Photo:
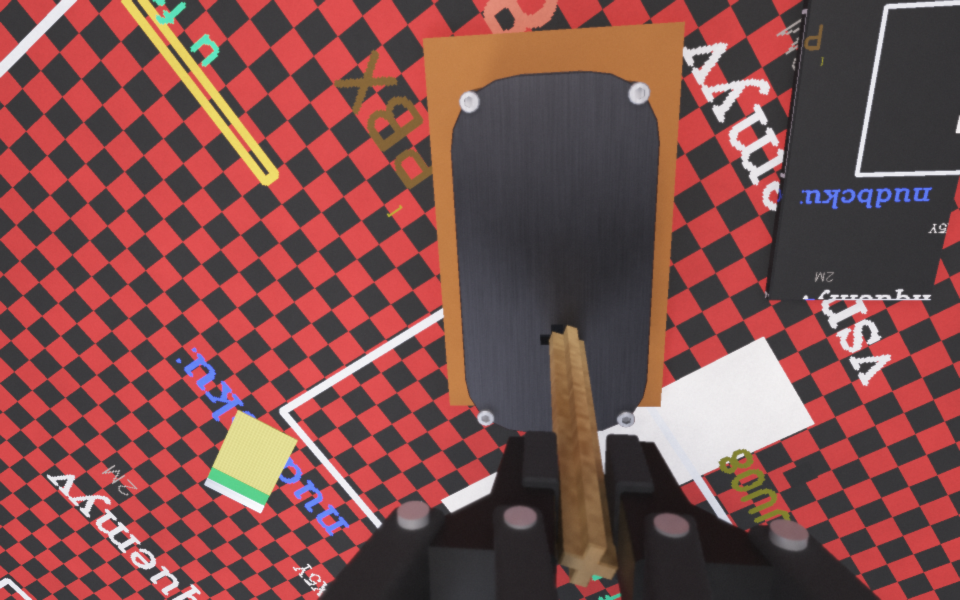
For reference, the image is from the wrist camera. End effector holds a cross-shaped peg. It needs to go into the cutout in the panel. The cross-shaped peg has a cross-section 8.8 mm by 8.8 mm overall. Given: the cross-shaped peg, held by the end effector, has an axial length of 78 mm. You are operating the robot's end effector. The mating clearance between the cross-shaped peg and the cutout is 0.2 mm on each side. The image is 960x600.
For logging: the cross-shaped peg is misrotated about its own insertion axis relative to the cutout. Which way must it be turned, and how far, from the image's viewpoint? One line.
counterclockwise 19.4 degrees
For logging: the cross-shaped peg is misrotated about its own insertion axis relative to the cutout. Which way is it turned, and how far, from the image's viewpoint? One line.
clockwise 19.4 degrees
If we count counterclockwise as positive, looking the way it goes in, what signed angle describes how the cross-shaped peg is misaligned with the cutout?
-19.4°
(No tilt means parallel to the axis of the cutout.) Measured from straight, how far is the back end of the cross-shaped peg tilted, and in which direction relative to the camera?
2.5°, away from the camera
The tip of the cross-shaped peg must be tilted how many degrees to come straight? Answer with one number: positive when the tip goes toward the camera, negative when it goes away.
-2.5°
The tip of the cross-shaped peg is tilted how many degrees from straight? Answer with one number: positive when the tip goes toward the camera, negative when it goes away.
+2.5°
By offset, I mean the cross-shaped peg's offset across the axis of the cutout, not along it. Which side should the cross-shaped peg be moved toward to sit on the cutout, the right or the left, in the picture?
left
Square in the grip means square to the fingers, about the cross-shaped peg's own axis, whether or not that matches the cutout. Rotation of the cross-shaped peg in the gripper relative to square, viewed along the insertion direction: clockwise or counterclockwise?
Clockwise
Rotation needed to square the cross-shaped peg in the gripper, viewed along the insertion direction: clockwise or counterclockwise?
Counterclockwise
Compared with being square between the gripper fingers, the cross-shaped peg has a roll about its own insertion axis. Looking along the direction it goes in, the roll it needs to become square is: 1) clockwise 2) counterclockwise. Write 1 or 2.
2
